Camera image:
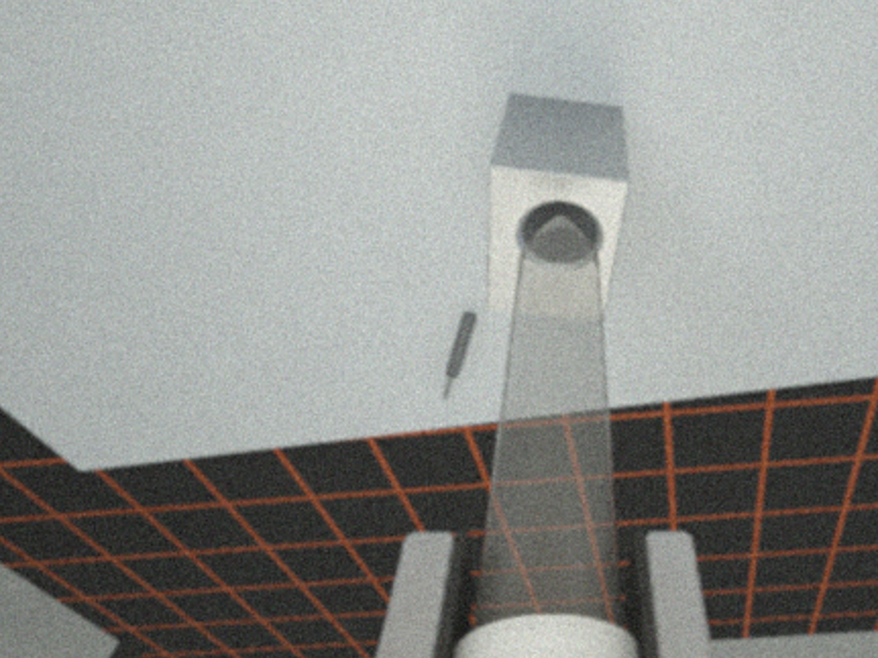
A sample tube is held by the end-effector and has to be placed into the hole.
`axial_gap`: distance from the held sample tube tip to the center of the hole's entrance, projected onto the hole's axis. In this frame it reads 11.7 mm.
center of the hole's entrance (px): [559, 237]
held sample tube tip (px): [560, 223]
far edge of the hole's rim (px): [557, 267]
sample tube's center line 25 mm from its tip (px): [558, 274]
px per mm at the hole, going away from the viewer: 2.5
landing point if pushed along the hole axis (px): [561, 202]
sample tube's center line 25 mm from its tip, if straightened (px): [556, 275]
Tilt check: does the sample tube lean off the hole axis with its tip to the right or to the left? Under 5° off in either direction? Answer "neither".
neither
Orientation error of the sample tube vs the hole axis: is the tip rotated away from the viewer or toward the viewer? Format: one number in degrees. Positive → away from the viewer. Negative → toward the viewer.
1.4
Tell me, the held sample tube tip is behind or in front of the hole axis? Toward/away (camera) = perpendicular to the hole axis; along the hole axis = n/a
in front
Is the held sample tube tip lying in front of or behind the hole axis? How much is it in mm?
13.5 mm in front
